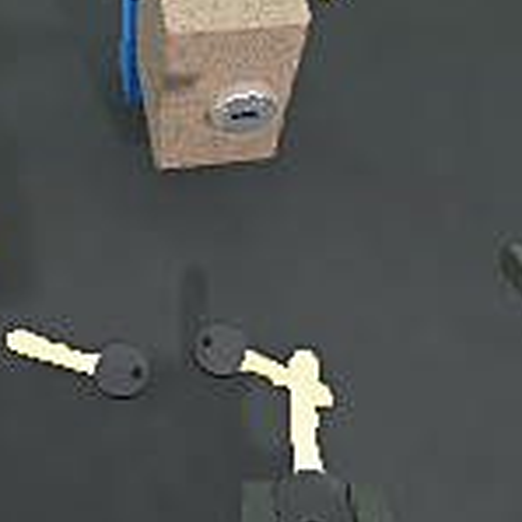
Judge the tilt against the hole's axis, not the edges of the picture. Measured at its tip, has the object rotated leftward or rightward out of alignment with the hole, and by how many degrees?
Rightward, 10°
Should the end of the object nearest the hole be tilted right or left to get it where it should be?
left
